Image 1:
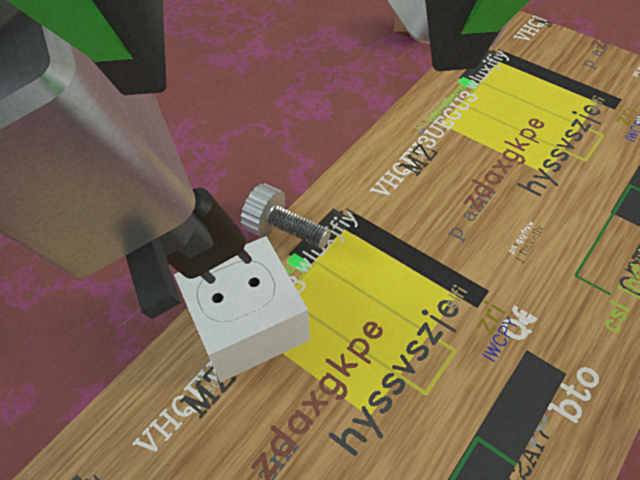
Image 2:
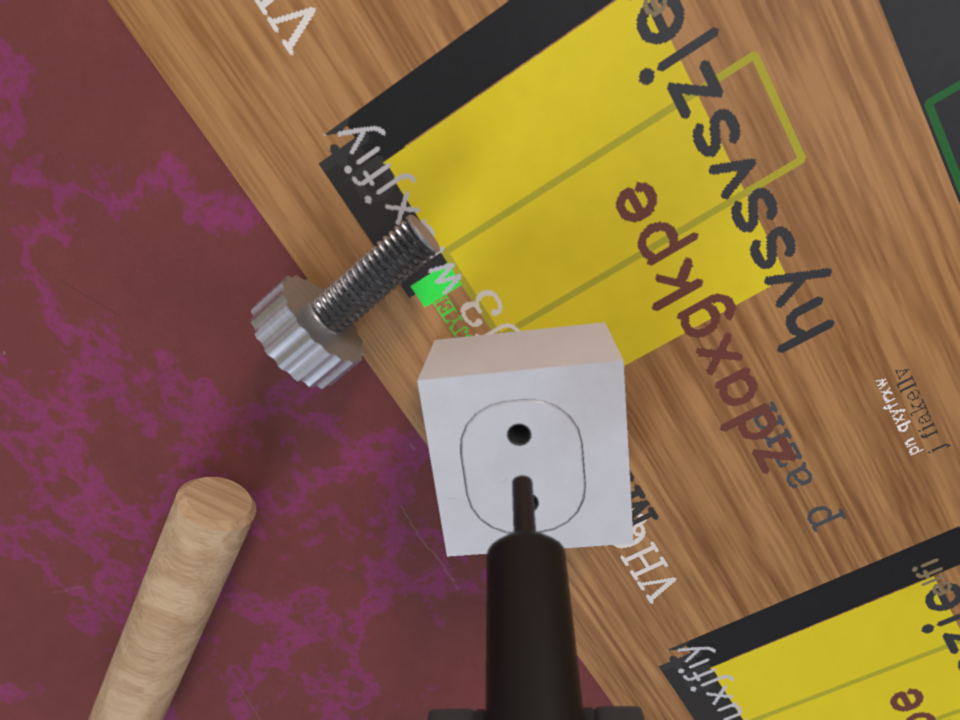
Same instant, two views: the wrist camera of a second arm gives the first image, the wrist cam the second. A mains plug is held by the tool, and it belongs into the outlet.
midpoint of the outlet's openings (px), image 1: (236, 290)
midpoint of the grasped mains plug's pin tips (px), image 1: (230, 270)
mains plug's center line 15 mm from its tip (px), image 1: (216, 256)
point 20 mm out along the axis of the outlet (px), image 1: (230, 267)
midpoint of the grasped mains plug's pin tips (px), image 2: (523, 510)
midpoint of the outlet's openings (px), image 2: (523, 469)
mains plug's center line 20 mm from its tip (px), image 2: (527, 591)
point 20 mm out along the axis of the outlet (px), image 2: (523, 515)
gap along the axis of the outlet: 17.7 mm
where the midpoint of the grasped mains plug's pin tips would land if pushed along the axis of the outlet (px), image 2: (522, 470)
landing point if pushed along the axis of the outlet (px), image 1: (235, 290)
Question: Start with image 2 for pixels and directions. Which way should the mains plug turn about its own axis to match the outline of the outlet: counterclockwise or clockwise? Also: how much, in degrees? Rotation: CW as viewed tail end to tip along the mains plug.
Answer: 4° counterclockwise
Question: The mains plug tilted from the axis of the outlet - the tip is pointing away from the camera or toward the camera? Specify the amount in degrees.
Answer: 17° toward
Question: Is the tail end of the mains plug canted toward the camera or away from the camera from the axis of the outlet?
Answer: away
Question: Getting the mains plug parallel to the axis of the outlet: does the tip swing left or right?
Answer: right
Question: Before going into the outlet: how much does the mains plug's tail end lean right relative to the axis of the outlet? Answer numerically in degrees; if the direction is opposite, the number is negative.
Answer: 2
